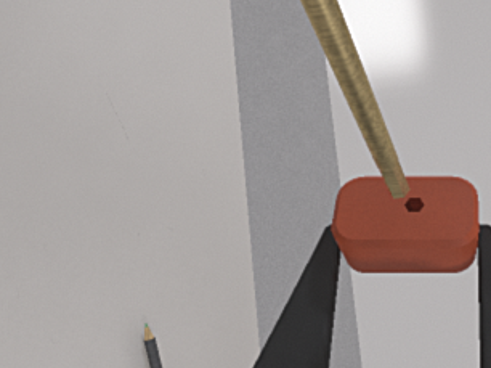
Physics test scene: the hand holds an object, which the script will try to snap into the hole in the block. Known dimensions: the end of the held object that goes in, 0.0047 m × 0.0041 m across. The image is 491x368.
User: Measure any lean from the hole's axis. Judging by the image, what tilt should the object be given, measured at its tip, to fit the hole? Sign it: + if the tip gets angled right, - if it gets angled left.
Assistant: -8°
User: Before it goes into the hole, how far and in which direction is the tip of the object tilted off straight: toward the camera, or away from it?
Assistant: 3° toward the camera
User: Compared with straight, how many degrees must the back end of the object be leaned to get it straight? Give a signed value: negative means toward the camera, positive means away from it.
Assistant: -3°
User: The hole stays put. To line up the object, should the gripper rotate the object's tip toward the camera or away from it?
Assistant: Rotate the tip 3° away from the camera.
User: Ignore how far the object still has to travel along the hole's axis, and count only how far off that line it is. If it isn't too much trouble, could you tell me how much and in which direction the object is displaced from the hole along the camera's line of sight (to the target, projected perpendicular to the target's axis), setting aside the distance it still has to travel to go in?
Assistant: 2.8 mm toward the camera
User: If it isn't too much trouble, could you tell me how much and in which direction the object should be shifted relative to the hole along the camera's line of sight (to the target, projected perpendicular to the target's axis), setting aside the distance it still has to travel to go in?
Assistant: 2.8 mm away from the camera
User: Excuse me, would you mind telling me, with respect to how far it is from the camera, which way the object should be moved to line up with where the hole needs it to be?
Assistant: Farther from the camera
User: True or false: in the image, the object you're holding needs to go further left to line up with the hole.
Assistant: False
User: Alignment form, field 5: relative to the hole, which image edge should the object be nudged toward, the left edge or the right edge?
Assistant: Right edge
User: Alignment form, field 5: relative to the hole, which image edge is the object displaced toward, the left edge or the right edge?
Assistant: Left edge
